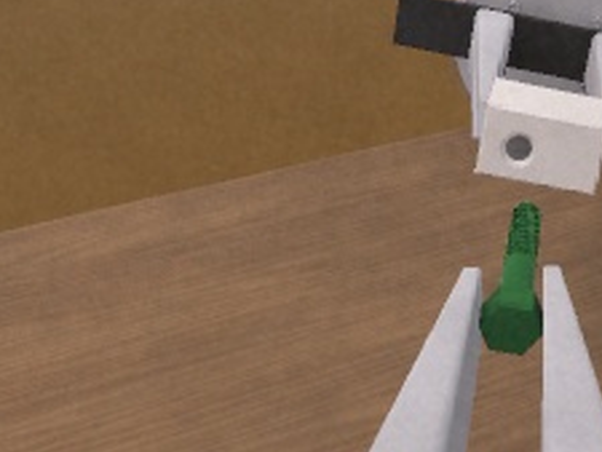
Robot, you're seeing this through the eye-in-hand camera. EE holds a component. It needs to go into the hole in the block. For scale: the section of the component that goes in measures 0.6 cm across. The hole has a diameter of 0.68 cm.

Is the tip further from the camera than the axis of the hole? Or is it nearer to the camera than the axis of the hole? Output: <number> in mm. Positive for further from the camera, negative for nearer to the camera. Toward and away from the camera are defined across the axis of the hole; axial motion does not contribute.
-0.7
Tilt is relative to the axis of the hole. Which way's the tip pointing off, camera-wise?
Toward the camera.
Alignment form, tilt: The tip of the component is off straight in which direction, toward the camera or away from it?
The tip is off straight by 2° toward the camera.
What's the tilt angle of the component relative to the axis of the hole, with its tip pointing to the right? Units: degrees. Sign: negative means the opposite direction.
1
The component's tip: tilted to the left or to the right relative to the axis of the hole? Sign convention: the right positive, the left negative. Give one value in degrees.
1
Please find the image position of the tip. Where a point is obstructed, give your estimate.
x=527, y=214
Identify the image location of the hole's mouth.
x=518, y=149
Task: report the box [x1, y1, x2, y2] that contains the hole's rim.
[505, 137, 531, 162]
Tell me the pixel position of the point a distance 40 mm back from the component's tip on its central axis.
x=511, y=321
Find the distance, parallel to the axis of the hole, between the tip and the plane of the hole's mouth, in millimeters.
42.8 mm
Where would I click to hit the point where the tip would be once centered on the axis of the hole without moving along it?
x=508, y=215
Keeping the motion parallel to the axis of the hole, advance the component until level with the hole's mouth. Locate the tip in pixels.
x=533, y=149
